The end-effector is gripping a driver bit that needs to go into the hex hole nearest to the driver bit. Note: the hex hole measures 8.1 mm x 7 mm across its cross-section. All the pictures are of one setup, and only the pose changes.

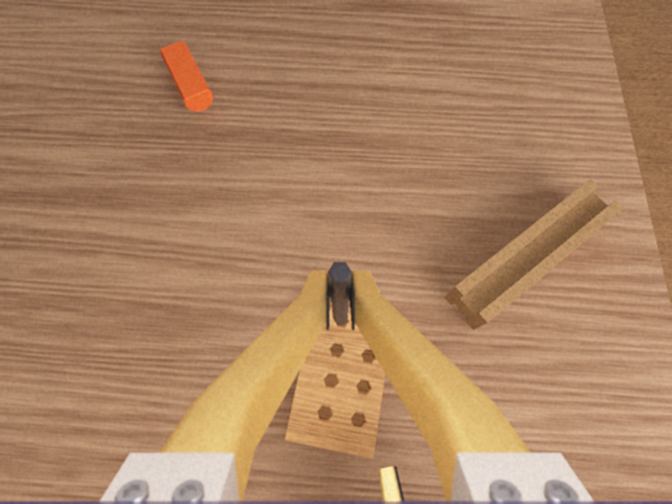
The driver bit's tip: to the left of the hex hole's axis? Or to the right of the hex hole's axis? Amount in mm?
left, 0.9 mm

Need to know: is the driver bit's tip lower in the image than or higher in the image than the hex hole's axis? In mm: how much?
lower, 4.1 mm

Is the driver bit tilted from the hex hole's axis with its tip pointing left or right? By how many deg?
0.0°

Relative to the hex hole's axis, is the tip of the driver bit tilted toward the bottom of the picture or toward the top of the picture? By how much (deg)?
0.0°
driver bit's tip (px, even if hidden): (340, 318)

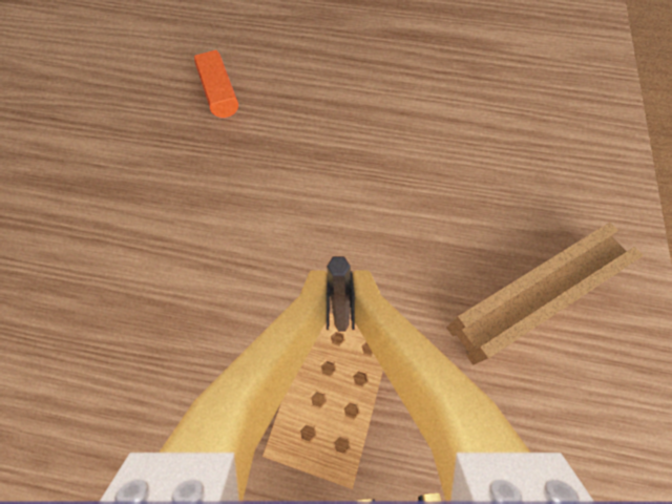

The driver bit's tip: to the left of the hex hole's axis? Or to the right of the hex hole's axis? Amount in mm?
right, 2.5 mm

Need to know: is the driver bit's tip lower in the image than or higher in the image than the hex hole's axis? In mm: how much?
higher, 1.6 mm

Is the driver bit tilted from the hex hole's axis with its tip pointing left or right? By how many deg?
right, 1.3°

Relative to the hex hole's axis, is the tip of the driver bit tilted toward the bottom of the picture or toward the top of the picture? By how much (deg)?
down, 0.3°
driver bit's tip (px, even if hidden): (341, 325)

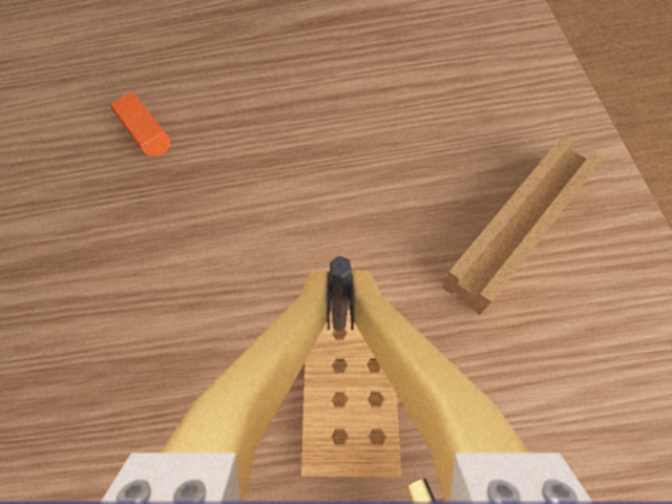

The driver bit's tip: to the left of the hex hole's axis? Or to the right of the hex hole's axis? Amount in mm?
right, 1.4 mm

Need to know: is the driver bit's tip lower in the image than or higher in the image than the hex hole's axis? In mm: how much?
higher, 1.1 mm

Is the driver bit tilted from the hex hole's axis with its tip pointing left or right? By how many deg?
left, 5.5°

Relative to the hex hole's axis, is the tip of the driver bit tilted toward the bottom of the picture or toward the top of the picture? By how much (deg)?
up, 0.4°
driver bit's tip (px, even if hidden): (338, 324)
